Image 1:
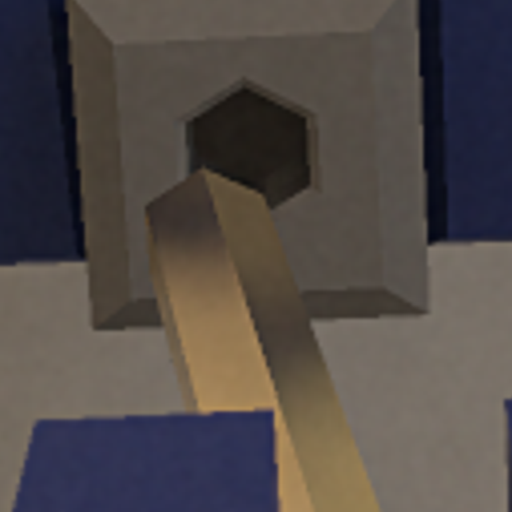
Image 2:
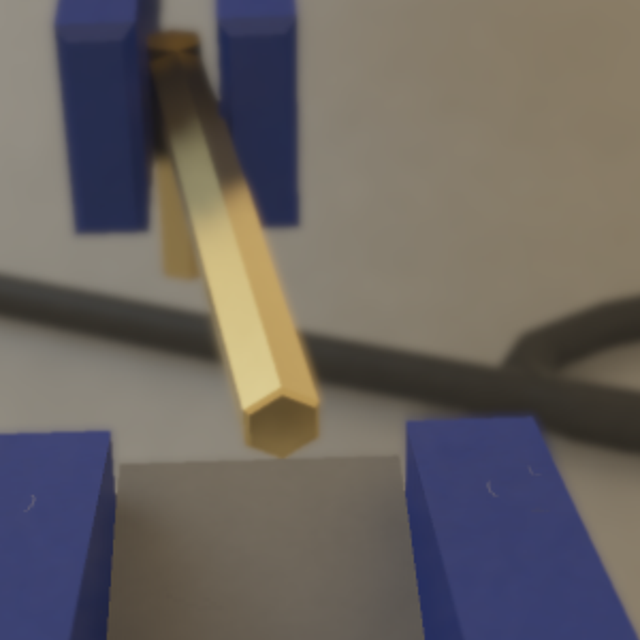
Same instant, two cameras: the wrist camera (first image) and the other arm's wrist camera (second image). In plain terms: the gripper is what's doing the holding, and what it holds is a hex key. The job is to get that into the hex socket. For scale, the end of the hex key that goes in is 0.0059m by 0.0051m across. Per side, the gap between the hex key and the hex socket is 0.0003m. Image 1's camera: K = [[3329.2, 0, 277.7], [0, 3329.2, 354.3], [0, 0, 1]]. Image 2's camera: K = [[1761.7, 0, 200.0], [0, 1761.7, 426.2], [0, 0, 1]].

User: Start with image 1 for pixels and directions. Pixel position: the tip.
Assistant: [205, 230]

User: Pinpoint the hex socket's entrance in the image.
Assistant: [247, 157]

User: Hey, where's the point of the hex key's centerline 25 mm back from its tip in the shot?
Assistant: [276, 458]

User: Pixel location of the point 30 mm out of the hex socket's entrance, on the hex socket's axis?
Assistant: [228, 365]

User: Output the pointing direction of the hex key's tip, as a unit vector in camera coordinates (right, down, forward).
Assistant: [-0.12, -0.37, 0.92]

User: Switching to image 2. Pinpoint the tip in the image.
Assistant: [282, 427]

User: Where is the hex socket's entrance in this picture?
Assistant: [262, 536]

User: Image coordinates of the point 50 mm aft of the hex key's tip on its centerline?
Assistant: [190, 119]

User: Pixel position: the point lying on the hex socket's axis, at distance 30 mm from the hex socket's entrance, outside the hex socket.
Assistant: [254, 272]

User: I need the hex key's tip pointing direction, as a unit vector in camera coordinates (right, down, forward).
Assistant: [0.13, 0.55, -0.82]

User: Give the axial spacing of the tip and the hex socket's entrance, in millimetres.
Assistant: 11.1 mm

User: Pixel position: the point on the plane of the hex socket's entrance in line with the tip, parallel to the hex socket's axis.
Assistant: [288, 537]

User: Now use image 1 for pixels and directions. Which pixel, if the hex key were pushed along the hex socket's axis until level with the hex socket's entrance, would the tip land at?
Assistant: [214, 162]

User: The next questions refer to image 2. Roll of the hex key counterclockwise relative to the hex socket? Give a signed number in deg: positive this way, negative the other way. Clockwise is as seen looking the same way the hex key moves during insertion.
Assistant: 0

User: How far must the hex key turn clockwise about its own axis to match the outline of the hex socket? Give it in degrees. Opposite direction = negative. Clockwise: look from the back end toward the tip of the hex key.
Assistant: 0

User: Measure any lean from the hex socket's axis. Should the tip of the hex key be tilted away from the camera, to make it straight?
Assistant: Yes

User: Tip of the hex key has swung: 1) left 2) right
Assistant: 2

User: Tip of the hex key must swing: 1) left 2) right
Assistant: 1

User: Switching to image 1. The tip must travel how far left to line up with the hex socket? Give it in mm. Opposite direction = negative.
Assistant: -1.5

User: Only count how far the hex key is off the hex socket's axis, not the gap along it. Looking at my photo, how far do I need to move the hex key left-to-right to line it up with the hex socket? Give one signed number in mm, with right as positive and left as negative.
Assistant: +1.5 mm
